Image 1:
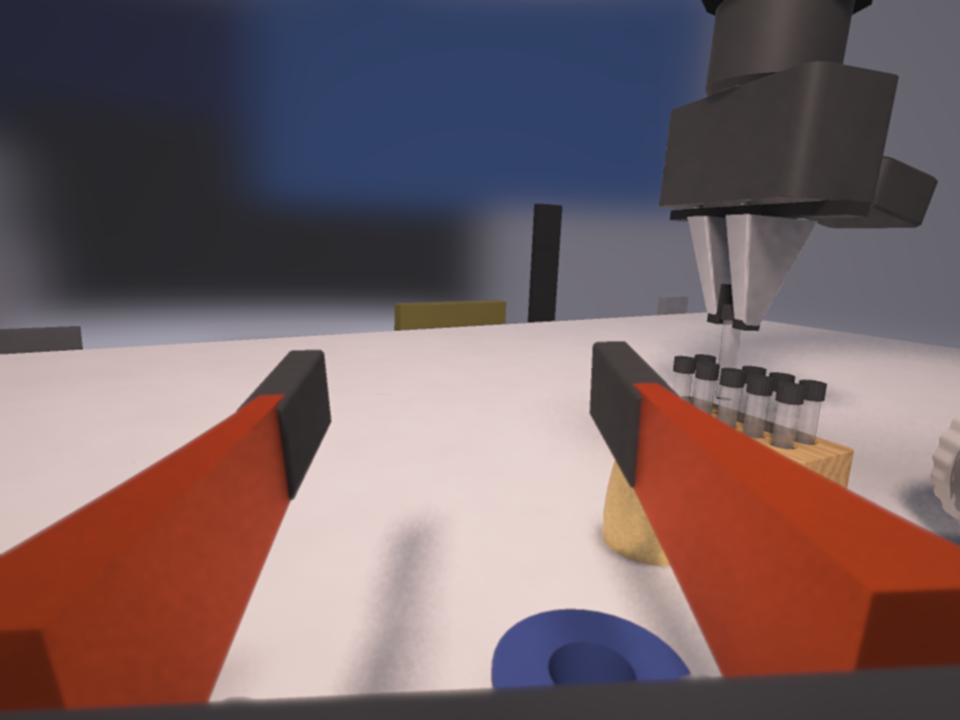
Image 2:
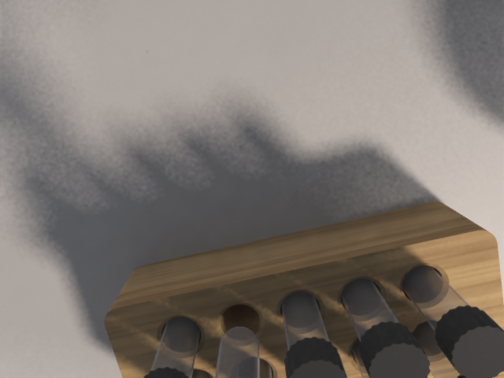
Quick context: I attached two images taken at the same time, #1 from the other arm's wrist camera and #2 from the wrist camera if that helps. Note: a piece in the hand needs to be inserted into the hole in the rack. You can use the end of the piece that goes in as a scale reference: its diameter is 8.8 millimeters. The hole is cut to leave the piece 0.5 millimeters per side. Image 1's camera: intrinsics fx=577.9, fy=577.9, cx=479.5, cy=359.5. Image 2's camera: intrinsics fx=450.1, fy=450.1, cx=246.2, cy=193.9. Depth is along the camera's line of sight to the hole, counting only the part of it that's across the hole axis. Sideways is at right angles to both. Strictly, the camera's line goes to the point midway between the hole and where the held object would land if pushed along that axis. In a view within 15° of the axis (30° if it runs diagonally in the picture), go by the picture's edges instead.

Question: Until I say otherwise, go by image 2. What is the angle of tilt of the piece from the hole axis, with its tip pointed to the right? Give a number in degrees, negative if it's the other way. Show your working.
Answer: Tip at [239, 342]
10 mm back along its center line: [237, 370]
If it were straight, that would be at [239, 370]
The difference has a component of 1.2 px to the left
At about 4.96 px/mm, that's 1.2 / 4.96 = 0.2 mm
Its back end leans asin(0.2 / 10) = 1° that way, so its tip points to the right
Answer: 1
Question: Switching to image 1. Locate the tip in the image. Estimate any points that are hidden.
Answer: [723, 398]
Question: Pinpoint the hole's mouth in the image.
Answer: [722, 412]
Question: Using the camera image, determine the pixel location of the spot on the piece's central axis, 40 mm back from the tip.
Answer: [732, 320]
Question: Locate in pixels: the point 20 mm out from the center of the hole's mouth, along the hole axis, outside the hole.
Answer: [727, 375]
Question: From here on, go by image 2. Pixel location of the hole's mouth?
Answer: [240, 324]
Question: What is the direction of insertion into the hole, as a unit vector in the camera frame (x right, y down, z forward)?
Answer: [0.00, -0.24, 0.97]
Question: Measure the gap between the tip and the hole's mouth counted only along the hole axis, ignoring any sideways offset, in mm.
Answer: 7.6 mm
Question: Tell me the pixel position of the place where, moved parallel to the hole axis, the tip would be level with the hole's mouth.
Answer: [240, 324]
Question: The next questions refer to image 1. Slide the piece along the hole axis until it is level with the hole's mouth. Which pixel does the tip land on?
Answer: [722, 412]
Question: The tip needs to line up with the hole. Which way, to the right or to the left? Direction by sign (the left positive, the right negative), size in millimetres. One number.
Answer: 0.0
